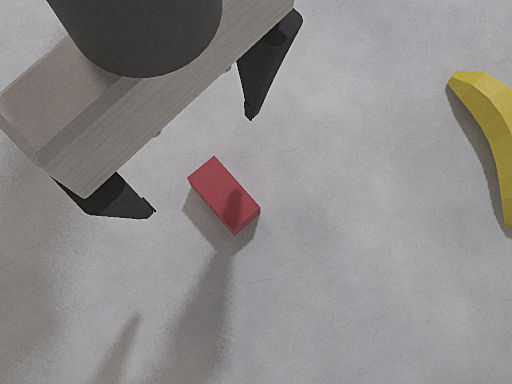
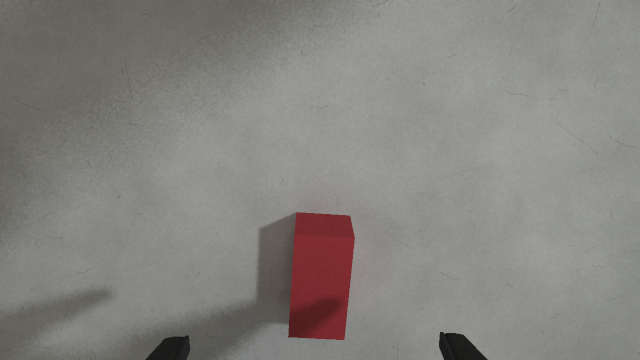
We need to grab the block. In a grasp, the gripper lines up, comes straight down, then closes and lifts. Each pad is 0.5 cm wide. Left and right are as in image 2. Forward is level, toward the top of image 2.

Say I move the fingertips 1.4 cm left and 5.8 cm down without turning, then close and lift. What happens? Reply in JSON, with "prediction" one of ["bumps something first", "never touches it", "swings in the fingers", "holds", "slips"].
{"prediction": "holds"}

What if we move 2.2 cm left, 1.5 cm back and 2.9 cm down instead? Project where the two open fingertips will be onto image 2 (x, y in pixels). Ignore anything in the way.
(151, 327) and (352, 325)

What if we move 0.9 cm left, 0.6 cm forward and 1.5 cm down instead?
(169, 295) and (397, 292)

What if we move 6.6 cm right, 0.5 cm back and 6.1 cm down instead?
(389, 257) and (560, 255)
